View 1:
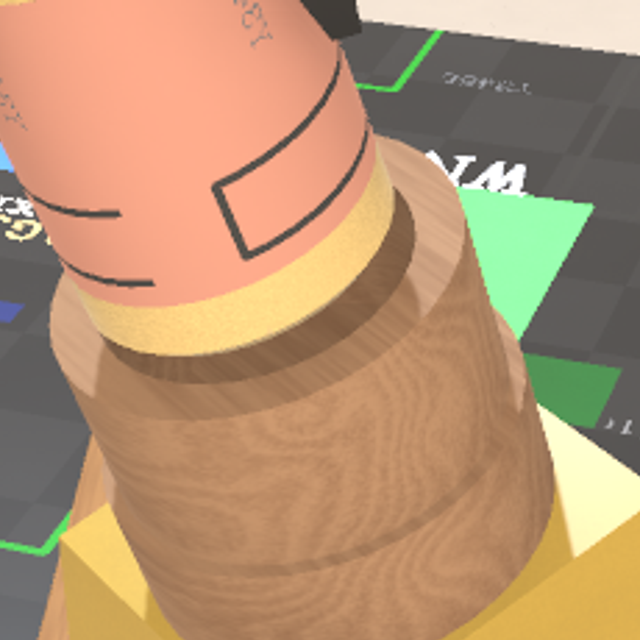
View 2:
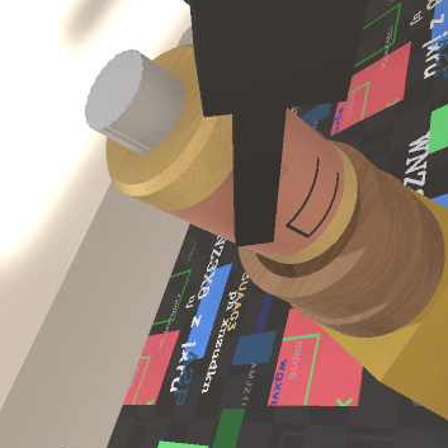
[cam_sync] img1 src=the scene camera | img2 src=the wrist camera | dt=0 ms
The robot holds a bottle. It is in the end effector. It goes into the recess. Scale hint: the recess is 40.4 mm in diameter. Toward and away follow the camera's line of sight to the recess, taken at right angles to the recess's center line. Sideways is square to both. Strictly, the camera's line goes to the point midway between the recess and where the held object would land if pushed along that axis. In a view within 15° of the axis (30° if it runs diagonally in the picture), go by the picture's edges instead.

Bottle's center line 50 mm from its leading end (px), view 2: [187, 133]
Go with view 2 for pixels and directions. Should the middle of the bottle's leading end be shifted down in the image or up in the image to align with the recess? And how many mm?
Down, 3 mm
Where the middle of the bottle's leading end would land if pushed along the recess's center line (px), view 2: [312, 209]
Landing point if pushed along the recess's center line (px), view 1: [254, 287]
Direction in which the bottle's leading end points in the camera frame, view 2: [0.64, 0.36, 0.68]
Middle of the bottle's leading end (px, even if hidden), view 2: [303, 203]
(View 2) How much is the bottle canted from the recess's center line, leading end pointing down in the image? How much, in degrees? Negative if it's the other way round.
-3
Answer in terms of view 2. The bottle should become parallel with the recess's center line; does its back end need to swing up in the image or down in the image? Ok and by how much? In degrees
Up, 3°
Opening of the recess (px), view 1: [253, 268]
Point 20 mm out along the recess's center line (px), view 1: [202, 133]
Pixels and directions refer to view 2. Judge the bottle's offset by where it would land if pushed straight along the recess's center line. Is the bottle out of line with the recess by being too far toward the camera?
Yes
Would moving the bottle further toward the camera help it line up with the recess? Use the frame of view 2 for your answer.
No
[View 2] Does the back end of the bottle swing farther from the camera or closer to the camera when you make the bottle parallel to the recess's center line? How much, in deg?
Farther, 1°
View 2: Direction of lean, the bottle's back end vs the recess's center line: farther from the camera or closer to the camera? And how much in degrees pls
Closer, 1°
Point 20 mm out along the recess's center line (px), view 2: [264, 189]
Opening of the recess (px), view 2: [302, 215]
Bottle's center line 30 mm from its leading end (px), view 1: [148, 41]
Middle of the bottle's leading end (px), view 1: [242, 255]
